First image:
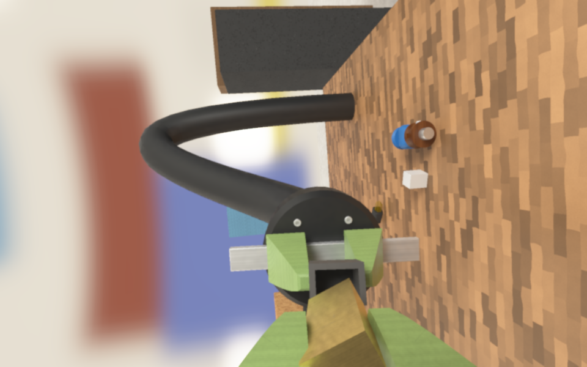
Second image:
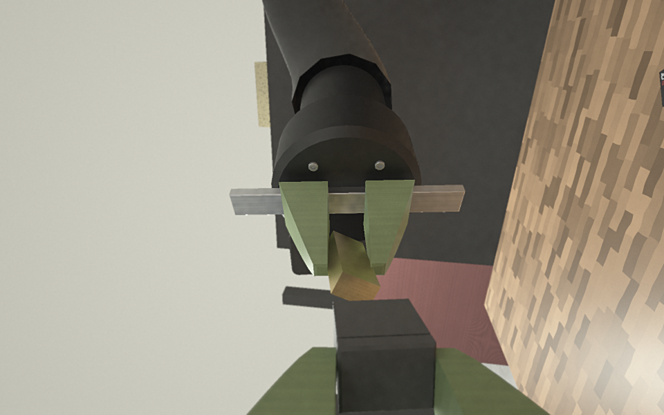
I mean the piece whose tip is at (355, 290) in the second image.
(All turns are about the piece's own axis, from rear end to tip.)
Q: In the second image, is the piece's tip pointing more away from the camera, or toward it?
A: Toward
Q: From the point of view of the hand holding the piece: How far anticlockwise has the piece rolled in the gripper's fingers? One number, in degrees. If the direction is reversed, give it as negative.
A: 27
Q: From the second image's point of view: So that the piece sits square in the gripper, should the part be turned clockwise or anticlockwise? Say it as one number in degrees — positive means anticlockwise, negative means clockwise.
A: 27
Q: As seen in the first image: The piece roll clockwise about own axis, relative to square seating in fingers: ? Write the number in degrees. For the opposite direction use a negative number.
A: -27
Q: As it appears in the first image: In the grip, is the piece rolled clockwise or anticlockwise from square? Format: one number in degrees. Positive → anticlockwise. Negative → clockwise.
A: 27
